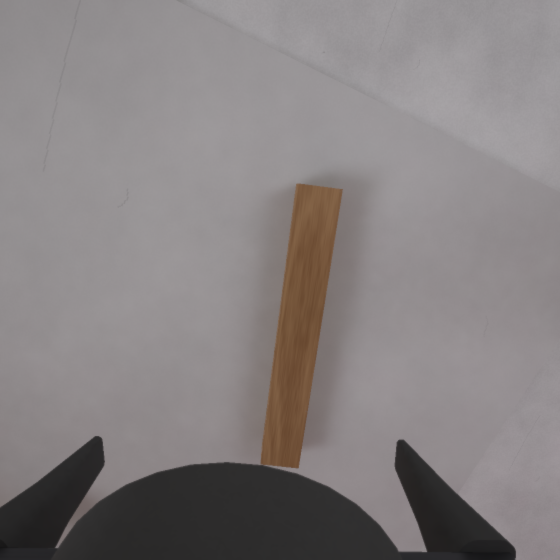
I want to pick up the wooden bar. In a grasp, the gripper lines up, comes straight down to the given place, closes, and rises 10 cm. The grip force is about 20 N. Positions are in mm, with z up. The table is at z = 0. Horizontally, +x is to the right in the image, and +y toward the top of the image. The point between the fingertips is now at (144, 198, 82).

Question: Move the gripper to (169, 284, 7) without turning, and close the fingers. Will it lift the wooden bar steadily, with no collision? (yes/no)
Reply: yes

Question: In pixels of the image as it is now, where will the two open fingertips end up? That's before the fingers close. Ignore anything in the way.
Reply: (200, 207) and (412, 209)

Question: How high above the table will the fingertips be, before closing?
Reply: 7 mm

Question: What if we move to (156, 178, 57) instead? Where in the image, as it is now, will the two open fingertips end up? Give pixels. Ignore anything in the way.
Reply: (162, 450) and (404, 453)

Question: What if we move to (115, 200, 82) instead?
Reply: (27, 446) and (320, 449)
